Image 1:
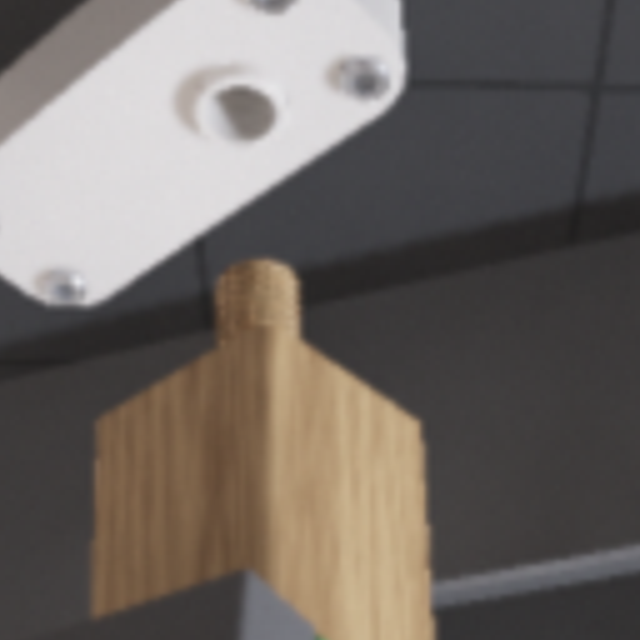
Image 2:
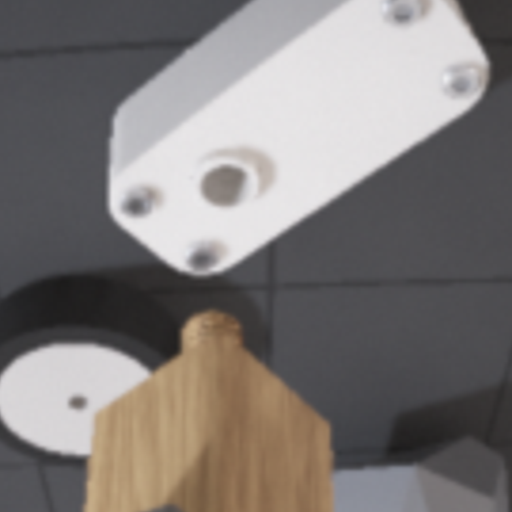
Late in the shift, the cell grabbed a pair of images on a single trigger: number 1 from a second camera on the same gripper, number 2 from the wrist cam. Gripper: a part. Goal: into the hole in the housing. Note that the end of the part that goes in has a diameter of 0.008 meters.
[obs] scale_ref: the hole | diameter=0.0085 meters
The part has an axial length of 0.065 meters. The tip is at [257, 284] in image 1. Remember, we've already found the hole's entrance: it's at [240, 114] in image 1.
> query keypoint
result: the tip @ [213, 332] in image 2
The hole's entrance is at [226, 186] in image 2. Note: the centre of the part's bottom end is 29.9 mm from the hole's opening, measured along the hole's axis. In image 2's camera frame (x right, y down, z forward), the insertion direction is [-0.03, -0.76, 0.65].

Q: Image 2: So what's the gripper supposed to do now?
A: Tilt the part's back end 2 degrees to the right and 5 degrees away from the viewer, pivoting on its tip. Move the part 3 mm to the right and 2 mm toward the viewer. Then push it straight in.
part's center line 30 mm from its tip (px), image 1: [261, 554]
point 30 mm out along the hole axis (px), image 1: [225, 297]
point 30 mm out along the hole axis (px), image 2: [237, 322]
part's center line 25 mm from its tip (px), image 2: [211, 474]
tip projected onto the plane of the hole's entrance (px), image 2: [205, 196]
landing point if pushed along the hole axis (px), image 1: [268, 102]
